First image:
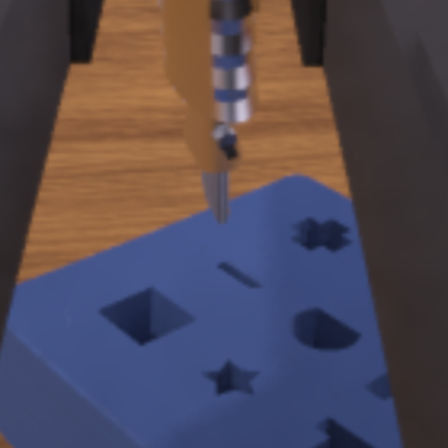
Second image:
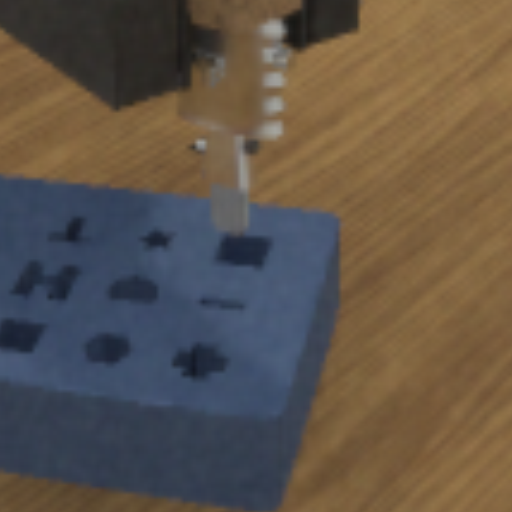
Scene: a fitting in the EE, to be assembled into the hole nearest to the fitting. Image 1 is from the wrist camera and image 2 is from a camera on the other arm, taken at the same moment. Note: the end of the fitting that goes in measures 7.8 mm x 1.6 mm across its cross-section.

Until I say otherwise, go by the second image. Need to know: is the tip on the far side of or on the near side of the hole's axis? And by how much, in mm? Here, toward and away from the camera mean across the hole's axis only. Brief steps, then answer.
The second image: tip at (229, 230), hole at (222, 303)
The first image: tip at (216, 210), hole at (239, 273)
Let g be the gap along the axis, d the offset away from the second image's camera, and s the offset to the right in the second image
s ≈ 1.4 mm
In the second image it looks 12.6 mm out along the axis: 0.8 g + 0.6 d = 12.6
In the first image it looks 8.0 mm out along the axis: 0.83 g - 0.48 d + 0.29 s = 8.0
Solving: g = 12.0 mm, d = 5.0 mm
=> 5.0 mm to the far side
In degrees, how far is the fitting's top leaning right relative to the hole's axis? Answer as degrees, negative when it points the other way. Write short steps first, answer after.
Tip at (229, 230)
30 mm back along its center line: (228, 69)
If it were straight, that would be at (225, 81)
The difference has a component of 3.3 px right
At about 5.95 px/mm, that's 3.3 / 5.95 = 0.6 mm
Its top leans asin(0.6 / 30) = 1° that way, so its tip points left
=> 1
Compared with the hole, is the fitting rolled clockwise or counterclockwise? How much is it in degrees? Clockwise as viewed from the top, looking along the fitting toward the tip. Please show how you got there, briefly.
Across its tip, its midline runs from (215, 226) to (242, 235)
Matched to the hole, that would run from (213, 229) to (245, 232)
So it's rolled about 23° clockwise
=> 23° clockwise
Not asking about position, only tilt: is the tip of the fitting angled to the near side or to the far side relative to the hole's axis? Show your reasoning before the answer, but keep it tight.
If it were straight, the fitting would be seen about 55° from end-on
It's seen about 64° from end-on
Its top leans 64 - 55 = 9° to the far side, so its tip points to the near side
=> near side
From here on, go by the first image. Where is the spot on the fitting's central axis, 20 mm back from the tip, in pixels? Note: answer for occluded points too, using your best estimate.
(209, 82)
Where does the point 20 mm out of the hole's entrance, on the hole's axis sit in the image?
(250, 148)
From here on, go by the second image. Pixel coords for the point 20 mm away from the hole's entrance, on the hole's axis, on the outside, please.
(220, 209)
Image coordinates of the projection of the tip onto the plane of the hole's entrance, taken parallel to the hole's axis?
(230, 286)
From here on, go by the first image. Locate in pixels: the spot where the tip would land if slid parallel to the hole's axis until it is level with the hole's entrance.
(211, 285)
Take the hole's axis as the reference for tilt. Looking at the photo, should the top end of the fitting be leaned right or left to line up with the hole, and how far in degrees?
Right, 5°
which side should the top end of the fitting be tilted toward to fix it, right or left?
right
